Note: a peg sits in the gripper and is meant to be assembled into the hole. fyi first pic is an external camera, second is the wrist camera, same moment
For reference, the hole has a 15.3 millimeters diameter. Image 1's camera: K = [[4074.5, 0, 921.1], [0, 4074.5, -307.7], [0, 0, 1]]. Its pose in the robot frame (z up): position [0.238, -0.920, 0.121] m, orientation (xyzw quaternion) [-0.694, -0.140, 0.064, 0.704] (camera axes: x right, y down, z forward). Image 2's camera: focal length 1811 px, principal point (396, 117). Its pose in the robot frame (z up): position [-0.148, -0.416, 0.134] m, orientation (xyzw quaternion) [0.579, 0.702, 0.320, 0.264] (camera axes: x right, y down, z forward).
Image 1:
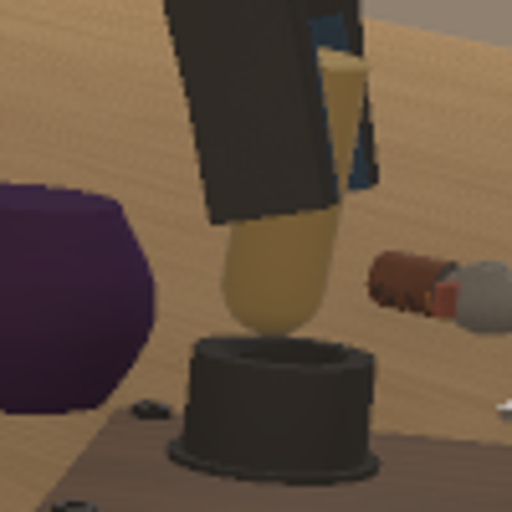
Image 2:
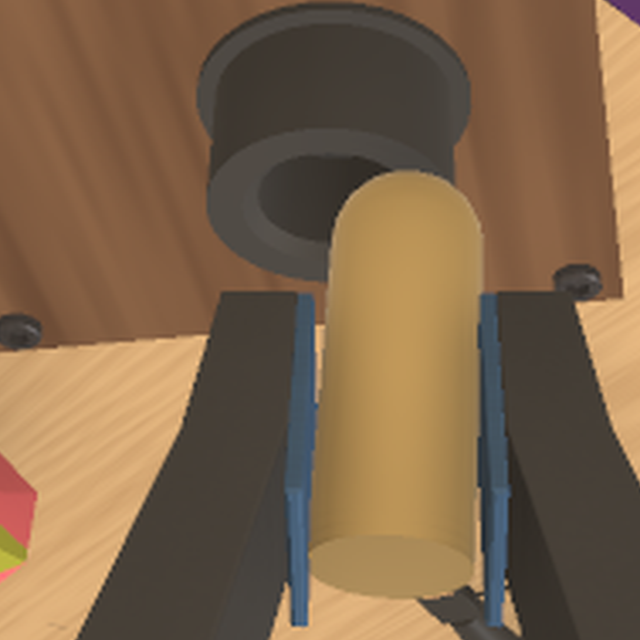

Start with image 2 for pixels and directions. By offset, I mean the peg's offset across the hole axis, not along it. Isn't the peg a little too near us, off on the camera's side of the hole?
Yes
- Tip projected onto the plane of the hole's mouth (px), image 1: (263, 338)
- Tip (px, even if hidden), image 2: (410, 183)
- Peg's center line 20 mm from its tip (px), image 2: (401, 360)
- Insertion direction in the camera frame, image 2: [0.00, -0.76, 0.66]

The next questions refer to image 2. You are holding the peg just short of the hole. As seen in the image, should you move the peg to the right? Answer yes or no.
No

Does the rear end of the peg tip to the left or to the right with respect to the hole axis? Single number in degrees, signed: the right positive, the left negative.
-3

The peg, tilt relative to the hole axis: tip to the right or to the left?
Right
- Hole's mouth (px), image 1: (285, 352)
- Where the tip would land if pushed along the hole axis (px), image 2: (410, 177)

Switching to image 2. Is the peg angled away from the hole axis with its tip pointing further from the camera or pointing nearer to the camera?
Nearer
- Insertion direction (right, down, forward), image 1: [-0.11, 0.99, 0.00]
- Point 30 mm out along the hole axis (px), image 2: (323, 464)
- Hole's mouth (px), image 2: (331, 209)
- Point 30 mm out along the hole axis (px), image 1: (308, 139)
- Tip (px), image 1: (264, 332)

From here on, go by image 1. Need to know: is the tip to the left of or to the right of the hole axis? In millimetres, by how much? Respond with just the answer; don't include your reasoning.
3.2 mm left

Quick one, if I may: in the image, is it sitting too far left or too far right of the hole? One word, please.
left
